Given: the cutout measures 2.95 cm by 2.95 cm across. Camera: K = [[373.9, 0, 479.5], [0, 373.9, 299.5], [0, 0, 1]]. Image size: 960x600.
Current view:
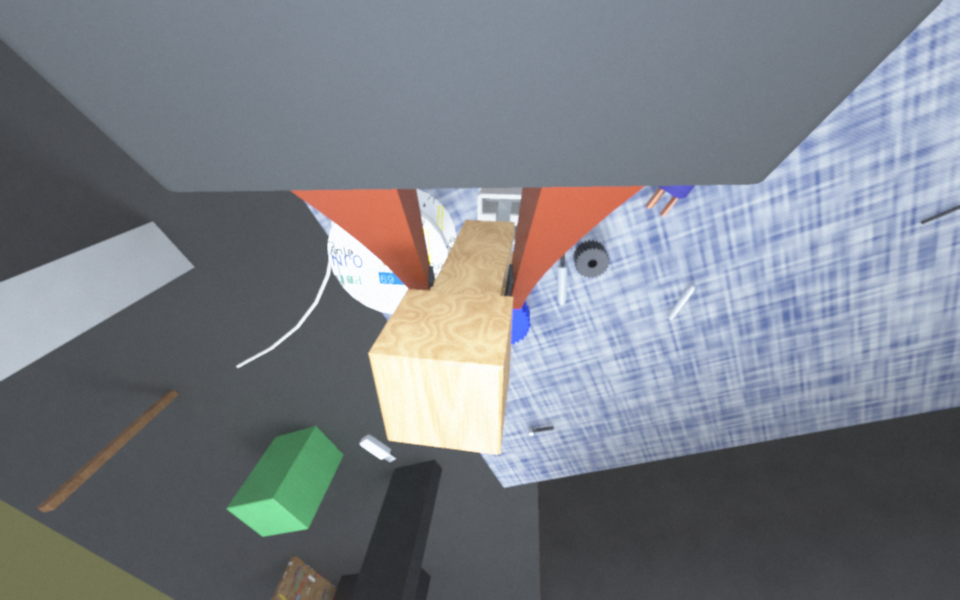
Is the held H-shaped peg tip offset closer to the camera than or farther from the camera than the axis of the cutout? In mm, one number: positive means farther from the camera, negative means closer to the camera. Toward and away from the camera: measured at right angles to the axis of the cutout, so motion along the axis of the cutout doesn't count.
-1
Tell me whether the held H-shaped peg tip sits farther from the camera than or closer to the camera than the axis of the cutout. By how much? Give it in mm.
Closer, 1 mm
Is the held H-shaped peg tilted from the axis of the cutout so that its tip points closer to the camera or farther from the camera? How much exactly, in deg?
Closer, 2 deg
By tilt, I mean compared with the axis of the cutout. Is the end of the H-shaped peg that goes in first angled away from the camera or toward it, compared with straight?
toward
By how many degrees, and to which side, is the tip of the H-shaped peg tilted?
2° to the right
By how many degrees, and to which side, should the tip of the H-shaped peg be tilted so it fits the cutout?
2° to the left
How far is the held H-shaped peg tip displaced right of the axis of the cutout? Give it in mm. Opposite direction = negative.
-5
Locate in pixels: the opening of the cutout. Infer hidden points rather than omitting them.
(502, 219)
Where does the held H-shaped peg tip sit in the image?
(490, 243)
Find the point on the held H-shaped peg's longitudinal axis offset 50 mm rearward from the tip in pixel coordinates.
(476, 285)
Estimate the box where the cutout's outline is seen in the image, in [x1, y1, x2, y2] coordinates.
[482, 198, 525, 240]
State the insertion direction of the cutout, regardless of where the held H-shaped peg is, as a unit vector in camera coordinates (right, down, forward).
[0.11, -0.52, 0.85]
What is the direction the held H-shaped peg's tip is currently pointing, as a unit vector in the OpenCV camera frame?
[0.15, -0.54, 0.83]
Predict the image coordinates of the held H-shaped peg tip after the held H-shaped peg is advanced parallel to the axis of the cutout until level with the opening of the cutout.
(495, 217)
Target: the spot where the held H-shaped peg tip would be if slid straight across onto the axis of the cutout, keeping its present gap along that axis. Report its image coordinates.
(498, 245)
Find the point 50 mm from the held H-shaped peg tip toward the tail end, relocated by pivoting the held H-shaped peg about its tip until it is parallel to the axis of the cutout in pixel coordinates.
(481, 283)
